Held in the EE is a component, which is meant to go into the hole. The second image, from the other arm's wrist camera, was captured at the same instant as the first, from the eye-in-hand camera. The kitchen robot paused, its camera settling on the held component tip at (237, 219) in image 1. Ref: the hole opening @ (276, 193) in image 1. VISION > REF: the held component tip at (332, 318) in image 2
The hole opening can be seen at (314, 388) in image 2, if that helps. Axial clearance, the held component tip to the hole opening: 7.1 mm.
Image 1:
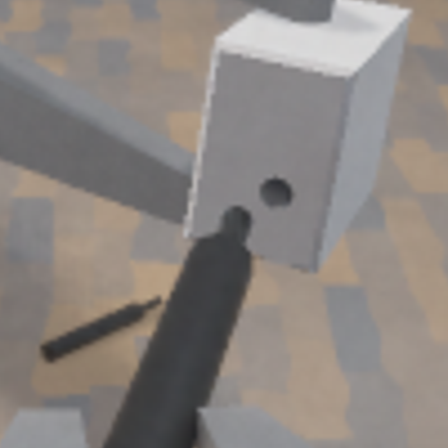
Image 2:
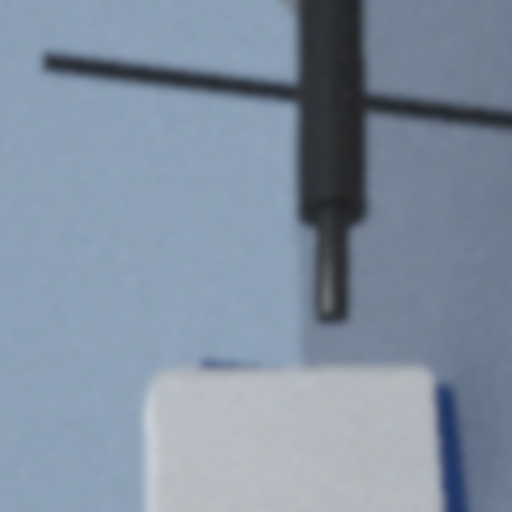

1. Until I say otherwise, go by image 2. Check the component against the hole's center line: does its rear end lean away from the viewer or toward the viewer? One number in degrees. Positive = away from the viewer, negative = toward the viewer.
8

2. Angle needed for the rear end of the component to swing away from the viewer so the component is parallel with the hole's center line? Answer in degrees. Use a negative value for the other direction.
-8

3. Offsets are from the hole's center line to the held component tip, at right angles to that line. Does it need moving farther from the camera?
Yes.

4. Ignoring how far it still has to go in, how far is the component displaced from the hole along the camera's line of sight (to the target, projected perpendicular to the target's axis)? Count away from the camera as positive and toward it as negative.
-2 mm

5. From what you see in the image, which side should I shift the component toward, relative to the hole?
The left

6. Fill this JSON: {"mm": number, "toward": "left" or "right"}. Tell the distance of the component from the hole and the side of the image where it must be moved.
{"mm": 2, "toward": "left"}

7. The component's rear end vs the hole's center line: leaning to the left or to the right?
Right

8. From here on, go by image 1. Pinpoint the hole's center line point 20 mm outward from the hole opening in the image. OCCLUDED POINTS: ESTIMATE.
(231, 246)

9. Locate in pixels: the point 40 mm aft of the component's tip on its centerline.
(172, 385)

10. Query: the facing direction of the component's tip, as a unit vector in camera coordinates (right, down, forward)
[0.31, -0.40, 0.86]

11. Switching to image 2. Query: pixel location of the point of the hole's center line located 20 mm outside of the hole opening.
(305, 214)

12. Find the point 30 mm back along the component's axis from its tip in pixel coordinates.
(331, 80)

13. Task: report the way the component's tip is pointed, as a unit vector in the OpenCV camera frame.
[-0.04, 0.93, -0.36]

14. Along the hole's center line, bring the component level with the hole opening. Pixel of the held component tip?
(335, 382)

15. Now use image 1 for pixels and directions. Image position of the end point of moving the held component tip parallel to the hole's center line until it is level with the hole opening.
(253, 201)

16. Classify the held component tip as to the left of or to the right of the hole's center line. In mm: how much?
Left, 3 mm

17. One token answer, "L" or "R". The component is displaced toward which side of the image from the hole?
L
